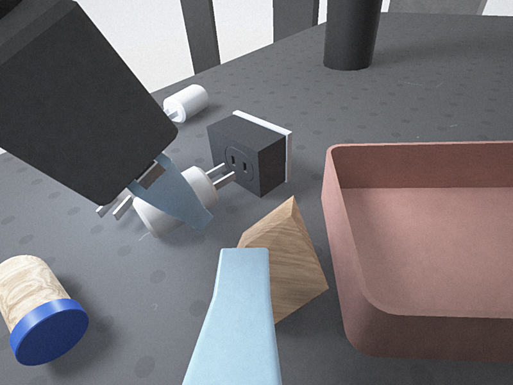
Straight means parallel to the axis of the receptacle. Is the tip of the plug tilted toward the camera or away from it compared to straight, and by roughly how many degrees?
Toward the camera, 11°
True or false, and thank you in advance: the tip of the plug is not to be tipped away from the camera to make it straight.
False
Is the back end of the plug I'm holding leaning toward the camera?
No.
